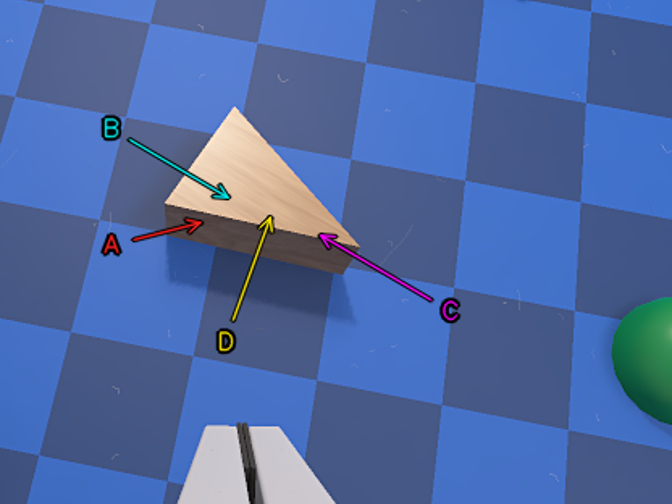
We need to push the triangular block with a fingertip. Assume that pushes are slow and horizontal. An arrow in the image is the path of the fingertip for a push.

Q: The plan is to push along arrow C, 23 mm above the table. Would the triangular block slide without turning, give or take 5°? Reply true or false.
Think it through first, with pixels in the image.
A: The push goes from (431, 300) to (321, 235).
In the image, it goes mostly left.
The center of mass is at (248, 201). Projected to the push's height, it's at (250, 195).
The push's line passes through the center of mass.
Pushing left, through the center of mass, slides it with almost no turn.
Answer: true
